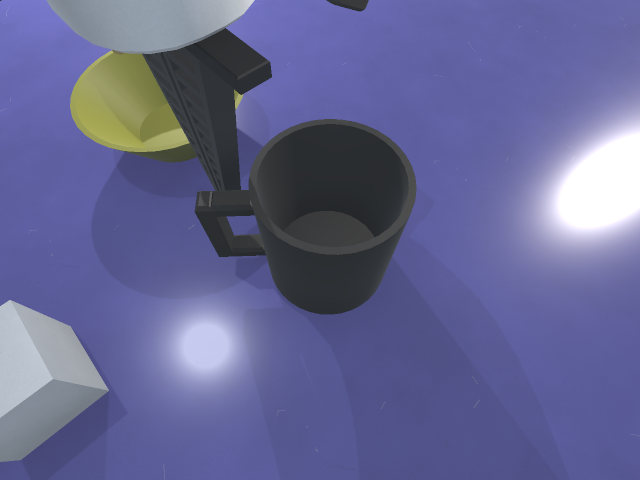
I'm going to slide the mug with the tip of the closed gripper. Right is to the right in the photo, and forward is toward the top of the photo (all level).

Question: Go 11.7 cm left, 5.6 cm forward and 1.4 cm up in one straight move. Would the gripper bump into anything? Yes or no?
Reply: No
